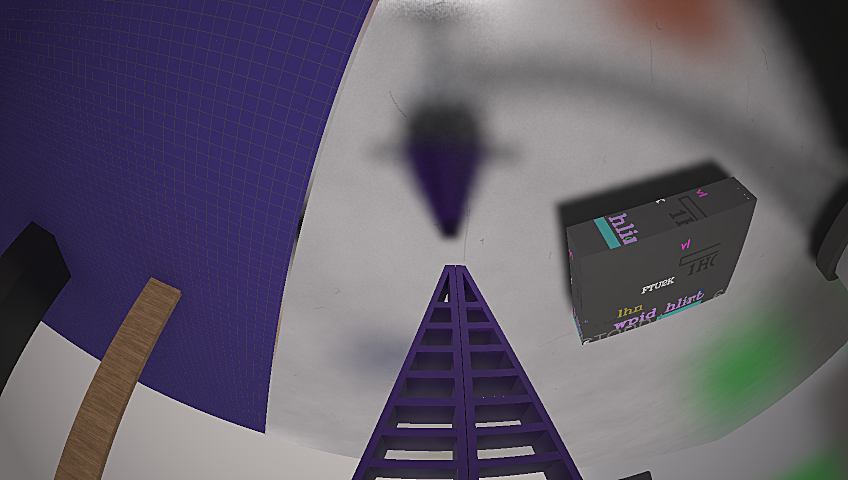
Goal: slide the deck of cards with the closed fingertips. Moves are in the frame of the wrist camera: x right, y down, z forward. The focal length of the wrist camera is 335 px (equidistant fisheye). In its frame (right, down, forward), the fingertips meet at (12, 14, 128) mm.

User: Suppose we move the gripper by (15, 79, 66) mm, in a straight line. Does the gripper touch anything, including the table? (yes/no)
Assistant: no

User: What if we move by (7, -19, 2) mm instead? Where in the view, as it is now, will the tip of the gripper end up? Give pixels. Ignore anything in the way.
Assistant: (470, 226)

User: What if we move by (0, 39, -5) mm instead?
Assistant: (453, 376)
